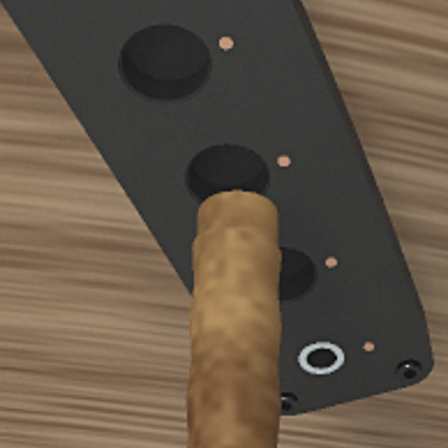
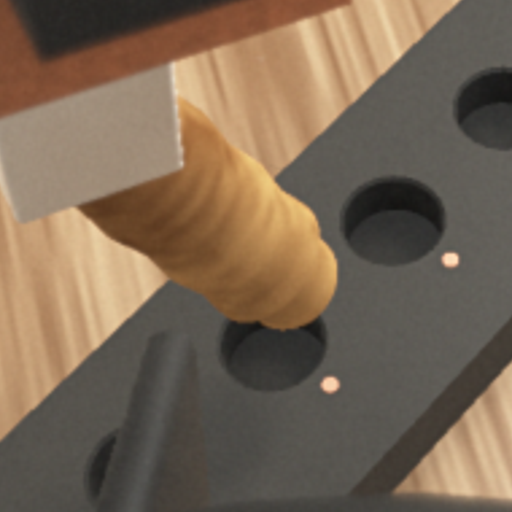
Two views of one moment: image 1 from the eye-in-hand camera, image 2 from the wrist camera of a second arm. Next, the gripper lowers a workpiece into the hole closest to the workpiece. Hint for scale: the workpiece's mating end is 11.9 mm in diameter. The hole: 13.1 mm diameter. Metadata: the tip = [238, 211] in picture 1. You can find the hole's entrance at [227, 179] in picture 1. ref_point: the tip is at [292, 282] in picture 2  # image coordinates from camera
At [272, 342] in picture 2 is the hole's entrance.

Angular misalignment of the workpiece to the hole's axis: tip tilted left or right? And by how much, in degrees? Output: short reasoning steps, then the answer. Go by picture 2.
Tip at [292, 282]
20 mm back along its center line: [208, 216]
If it were straight, that would be at [271, 183]
The difference has a component of 69.2 px left
At about 9.62 px/mm, that's 69.2 / 9.62 = 7.2 mm
Its tail end leans asin(7.2 / 20) = 21° that way, so its tip points right
=> Right, 21 deg

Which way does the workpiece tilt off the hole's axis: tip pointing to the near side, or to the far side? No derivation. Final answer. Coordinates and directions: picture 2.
Far side
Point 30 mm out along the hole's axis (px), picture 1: [225, 301]
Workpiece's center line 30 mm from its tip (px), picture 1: [234, 398]
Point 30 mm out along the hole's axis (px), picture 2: [236, 206]
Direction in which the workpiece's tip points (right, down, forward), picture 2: [0.35, 0.25, 0.90]
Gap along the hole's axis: 13.9 mm
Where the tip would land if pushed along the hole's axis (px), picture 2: [305, 340]
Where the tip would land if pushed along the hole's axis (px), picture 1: [238, 160]

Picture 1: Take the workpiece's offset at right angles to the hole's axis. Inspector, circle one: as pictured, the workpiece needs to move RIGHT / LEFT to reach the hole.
Left

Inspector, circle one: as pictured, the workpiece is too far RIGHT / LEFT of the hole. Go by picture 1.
Right

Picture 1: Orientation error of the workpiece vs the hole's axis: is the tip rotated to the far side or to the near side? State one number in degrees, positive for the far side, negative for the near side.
-21

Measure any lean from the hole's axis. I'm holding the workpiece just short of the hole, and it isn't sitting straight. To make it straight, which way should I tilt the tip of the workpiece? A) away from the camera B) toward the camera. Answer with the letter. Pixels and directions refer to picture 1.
A
